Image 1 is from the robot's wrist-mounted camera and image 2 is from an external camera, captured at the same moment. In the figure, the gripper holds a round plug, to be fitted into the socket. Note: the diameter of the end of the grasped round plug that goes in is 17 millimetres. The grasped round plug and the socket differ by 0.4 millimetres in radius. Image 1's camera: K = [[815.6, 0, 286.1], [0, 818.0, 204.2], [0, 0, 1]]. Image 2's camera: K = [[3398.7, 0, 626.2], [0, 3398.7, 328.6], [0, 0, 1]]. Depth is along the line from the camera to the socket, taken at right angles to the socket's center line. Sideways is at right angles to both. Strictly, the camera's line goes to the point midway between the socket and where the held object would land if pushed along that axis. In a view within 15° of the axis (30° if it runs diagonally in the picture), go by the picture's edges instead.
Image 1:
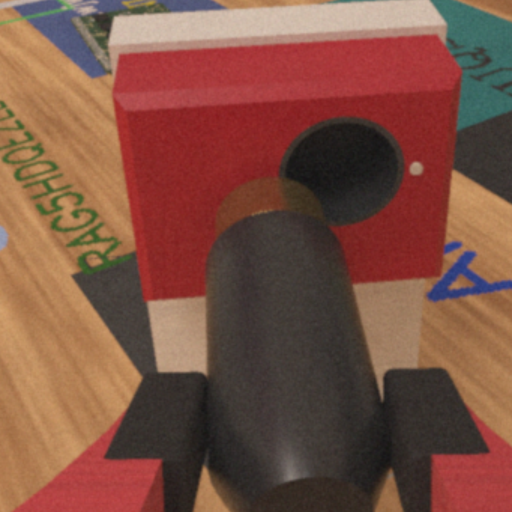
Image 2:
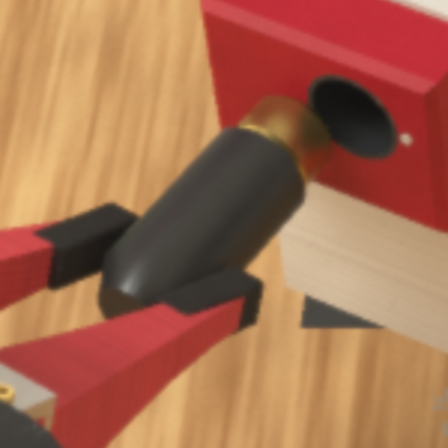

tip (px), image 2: x=302, y=123
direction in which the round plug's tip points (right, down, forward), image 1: [-0.09, -0.54, 0.83]
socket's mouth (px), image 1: x=341, y=173
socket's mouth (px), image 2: x=352, y=117
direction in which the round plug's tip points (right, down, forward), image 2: [0.50, -0.65, 0.58]
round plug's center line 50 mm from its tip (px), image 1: x=303, y=475

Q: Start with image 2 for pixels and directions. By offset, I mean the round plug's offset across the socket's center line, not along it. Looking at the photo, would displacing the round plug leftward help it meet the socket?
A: No

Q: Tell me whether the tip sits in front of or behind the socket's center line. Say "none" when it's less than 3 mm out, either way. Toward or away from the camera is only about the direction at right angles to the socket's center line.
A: behind

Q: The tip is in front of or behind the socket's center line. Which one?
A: behind
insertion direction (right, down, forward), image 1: [-0.10, -0.54, 0.83]
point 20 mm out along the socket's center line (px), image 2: x=292, y=186
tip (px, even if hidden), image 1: x=268, y=214
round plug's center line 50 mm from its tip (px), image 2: x=145, y=296

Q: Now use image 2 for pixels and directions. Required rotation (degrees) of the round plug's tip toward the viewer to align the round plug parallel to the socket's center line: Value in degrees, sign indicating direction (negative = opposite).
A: -0.2
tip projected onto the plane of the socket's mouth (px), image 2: x=302, y=122
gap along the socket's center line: 0.2 mm
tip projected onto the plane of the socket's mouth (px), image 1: x=268, y=214
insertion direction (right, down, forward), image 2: [0.49, -0.65, 0.58]

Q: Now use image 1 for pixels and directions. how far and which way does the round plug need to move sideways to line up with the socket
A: 12.5 mm right

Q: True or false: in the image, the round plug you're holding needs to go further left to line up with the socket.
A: False
